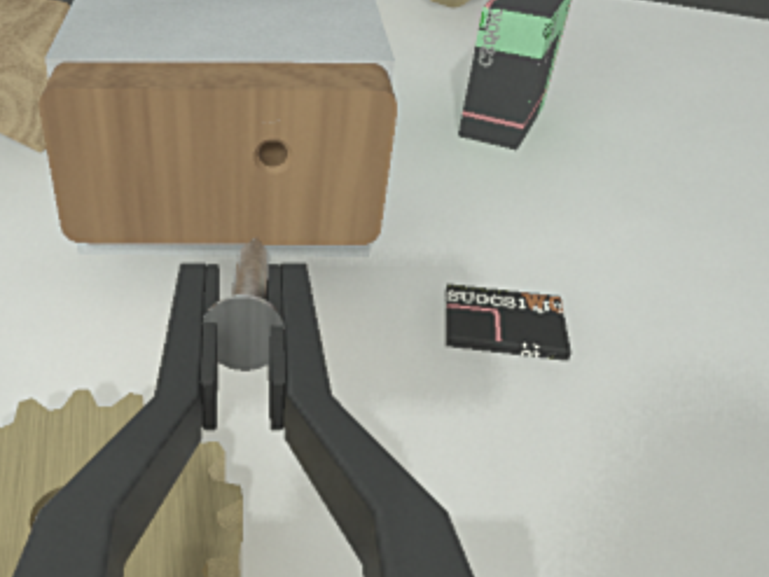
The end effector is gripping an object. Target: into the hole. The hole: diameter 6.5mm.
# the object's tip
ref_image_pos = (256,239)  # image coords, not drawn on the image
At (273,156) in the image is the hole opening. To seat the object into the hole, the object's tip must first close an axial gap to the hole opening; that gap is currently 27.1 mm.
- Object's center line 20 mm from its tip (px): (250,283)
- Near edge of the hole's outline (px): (273,143)
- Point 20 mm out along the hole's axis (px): (274,205)
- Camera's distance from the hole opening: 17.9 cm
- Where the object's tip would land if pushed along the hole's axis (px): (256,169)
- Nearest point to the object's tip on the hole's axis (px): (275,225)

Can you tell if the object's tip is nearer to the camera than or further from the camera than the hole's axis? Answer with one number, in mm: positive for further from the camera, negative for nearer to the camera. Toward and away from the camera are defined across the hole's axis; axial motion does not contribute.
3.1

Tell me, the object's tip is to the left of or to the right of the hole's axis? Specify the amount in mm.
3.8 mm left

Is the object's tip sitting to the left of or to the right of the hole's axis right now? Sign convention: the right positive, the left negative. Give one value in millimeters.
-3.8

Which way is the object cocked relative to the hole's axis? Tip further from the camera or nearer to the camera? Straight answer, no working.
Further

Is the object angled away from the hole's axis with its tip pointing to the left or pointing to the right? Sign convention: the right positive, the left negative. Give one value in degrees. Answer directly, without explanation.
3
